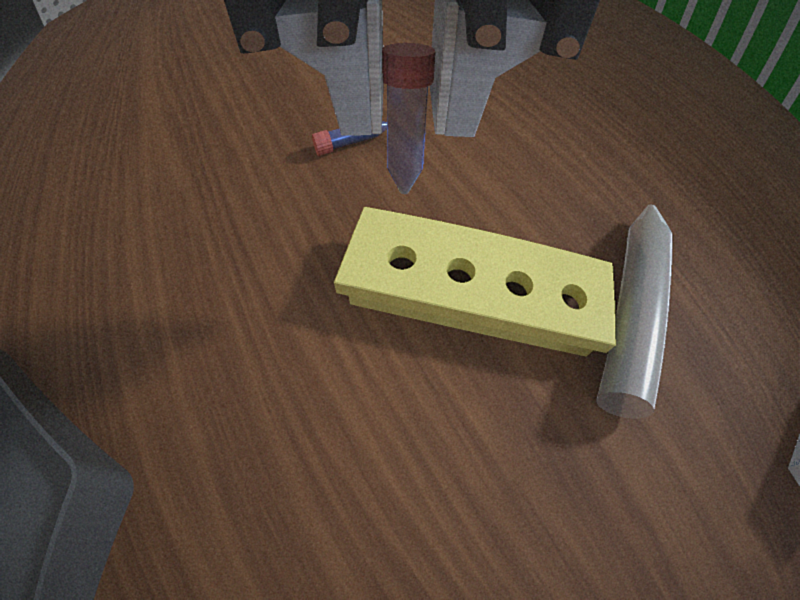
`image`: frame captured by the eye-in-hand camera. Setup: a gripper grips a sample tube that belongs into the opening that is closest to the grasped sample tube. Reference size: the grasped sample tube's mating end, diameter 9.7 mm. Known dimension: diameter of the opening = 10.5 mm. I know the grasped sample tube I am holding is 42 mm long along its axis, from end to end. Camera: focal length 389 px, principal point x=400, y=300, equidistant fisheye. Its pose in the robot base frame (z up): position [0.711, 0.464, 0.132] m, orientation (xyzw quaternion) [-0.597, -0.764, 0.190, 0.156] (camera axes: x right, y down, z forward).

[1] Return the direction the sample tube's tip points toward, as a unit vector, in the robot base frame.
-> [0.15, 0.03, -0.99]

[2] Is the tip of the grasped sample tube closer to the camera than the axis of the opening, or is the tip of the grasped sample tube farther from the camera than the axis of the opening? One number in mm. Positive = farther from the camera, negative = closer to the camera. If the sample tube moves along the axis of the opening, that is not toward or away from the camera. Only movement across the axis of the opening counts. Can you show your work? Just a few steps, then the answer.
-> Tip at x=404, y=191, opening at x=401, y=257
Gap along the axis ≈ 34.2 mm
Pushed straight in, it lands at x=402, y=259
Its miss has a component of 2.1 px closer to the camera
Scale that way ≈ 2.32 px/mm
Offset = 2.1 / 2.32 = 0.9 mm
Final answer: -0.9

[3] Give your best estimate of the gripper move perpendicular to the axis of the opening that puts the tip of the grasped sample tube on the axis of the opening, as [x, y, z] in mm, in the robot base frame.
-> [-0.9, -0.3, 0.0]

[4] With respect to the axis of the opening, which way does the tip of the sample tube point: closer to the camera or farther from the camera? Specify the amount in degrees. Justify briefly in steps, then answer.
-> If it were straight, the sample tube would be seen about 44° from end-on
It's seen about 53° from end-on
Its tail end leans 53 - 44 = 9° farther from the camera, so its tip points closer to the camera
Final answer: Closer, 9°
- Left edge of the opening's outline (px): x=387, y=256
